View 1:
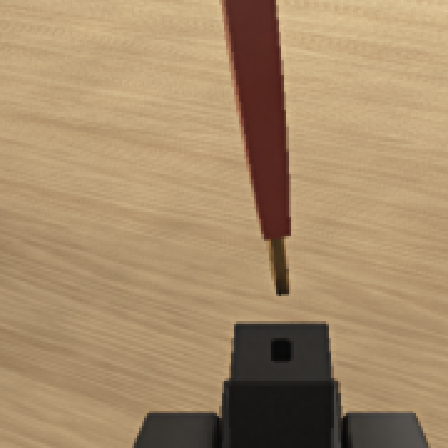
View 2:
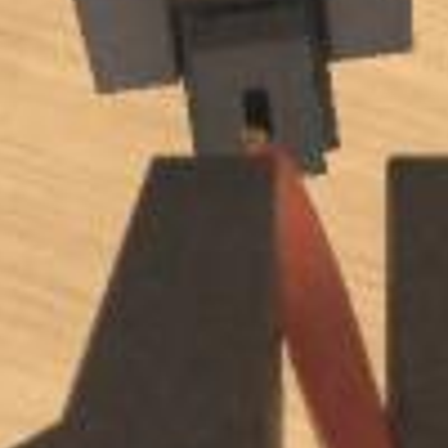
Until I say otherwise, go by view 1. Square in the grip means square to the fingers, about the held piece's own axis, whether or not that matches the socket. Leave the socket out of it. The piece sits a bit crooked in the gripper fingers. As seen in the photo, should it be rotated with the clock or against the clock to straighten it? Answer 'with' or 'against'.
with
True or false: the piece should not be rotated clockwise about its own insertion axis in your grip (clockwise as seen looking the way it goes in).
False
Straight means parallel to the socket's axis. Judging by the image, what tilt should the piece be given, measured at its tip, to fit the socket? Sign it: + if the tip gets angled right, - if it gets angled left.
-6°
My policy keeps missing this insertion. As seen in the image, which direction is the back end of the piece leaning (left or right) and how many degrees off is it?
Left, 6 degrees
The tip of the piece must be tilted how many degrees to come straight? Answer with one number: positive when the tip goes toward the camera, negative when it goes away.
+7°
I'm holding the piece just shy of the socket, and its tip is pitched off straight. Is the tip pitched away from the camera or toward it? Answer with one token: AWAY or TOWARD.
AWAY
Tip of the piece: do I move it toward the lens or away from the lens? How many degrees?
Toward the lens, 7°
